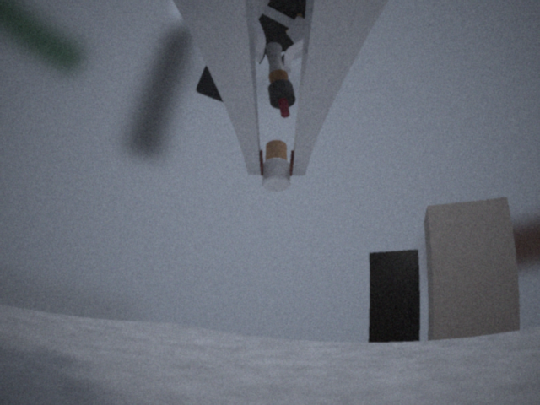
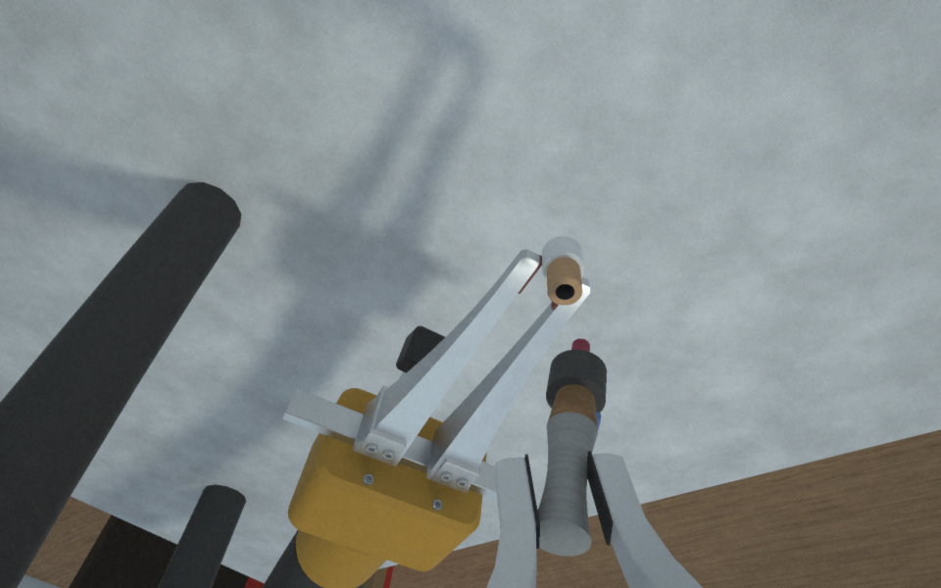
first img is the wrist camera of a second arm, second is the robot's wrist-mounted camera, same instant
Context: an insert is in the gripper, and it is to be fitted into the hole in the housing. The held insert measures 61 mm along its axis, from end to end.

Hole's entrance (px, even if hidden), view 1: (276, 145)
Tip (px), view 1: (285, 115)
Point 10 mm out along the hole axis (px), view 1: (276, 131)
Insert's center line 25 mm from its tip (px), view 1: (279, 84)
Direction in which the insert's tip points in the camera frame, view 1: [0.12, 0.90, -0.41]
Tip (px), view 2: (581, 345)
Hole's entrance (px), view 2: (565, 292)
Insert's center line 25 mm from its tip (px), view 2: (574, 407)
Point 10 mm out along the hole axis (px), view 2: (566, 311)
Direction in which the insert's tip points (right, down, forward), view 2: [0.22, -0.56, 0.80]
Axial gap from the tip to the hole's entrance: 20.9 mm
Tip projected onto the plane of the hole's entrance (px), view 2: (576, 302)
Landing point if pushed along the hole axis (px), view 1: (286, 144)
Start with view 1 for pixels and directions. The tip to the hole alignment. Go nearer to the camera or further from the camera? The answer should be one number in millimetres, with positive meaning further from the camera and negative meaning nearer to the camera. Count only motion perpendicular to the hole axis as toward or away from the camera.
1.3
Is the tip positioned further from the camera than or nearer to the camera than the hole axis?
Nearer
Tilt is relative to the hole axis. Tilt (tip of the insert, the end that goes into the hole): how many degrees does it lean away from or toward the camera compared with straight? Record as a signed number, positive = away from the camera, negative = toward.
3.9°
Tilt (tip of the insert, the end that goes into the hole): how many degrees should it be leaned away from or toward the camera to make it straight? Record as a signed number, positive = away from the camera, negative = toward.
-3.9°
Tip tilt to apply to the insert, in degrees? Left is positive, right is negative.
+6.5°
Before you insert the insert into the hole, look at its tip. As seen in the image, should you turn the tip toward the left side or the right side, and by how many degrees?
The left side, 6.5 degrees
